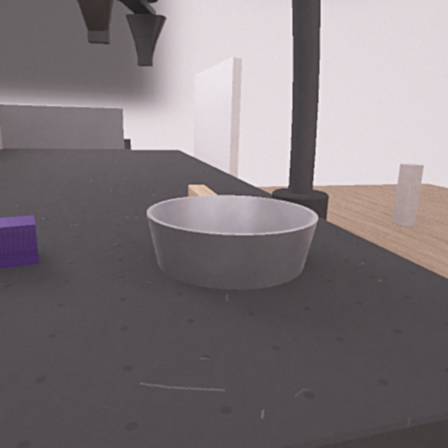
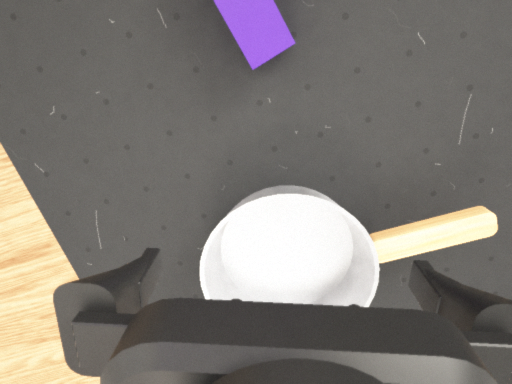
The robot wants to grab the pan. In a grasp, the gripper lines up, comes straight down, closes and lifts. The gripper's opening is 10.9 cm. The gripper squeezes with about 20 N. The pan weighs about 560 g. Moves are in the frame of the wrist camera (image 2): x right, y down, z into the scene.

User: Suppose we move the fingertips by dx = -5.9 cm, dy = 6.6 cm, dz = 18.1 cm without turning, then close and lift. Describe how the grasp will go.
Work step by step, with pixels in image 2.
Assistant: Open fingertips: [150, 293] and [264, 298]
Their height above the table: 3.1 cm
Way in: clear.
The fingers overlap it by 1.6 cm from their tips.
Width at the pads: 1.4 cm
Once gripped, the pads press on it about 25° from head-on.
Weight: about 560 g
Center of mass: [293, 256], 8.0 cm horizontally from the middle of where it's gripped
That's more twist than the pads can resist.
Answer: It swings in the fingers, since they grip too far from its center of mass.

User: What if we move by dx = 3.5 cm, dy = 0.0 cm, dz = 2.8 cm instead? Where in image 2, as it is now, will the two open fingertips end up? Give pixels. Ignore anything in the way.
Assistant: [242, 250] and [453, 260]

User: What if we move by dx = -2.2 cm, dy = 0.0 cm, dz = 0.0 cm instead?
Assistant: [111, 261] and [358, 273]

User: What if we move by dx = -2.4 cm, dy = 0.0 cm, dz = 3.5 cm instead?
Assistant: [135, 248] and [337, 258]

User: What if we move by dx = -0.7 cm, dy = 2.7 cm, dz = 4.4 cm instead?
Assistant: [169, 294] and [362, 304]
